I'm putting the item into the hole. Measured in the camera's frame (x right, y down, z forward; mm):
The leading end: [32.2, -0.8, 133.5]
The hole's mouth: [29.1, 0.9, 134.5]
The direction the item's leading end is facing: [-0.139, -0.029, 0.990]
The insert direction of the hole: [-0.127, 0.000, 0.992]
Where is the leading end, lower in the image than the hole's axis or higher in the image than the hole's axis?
higher
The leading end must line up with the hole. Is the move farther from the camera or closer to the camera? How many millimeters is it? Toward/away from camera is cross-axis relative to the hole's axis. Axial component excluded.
3 mm closer
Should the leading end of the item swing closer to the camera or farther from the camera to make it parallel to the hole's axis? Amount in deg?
1° farther
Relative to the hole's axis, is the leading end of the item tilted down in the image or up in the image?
up
